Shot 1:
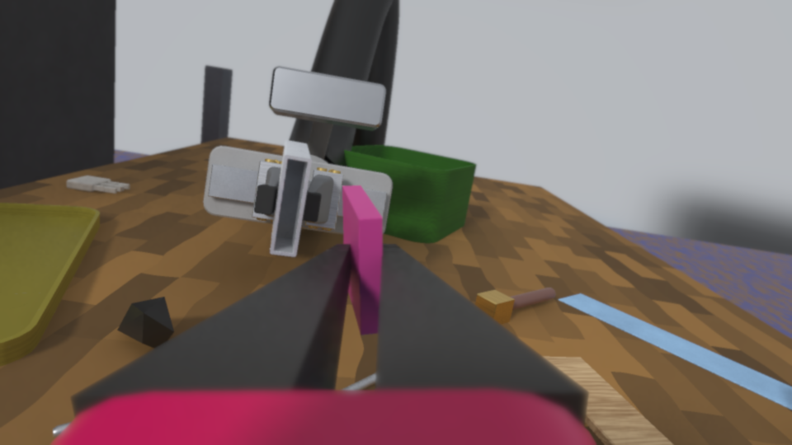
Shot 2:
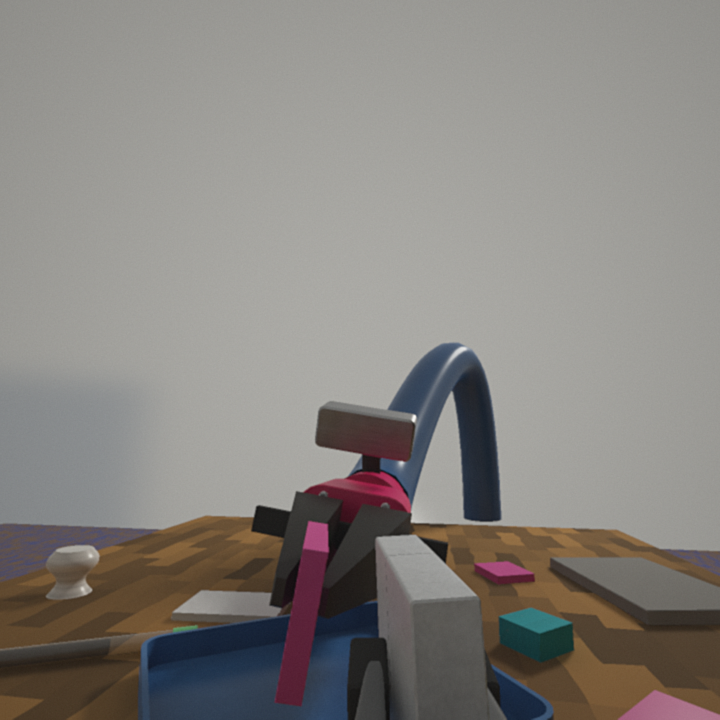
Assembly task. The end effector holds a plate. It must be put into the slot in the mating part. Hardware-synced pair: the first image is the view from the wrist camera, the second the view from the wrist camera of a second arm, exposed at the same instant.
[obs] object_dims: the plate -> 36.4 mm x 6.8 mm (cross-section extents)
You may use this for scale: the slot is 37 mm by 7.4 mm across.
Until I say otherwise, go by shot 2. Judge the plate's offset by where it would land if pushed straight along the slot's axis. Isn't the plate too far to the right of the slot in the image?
No
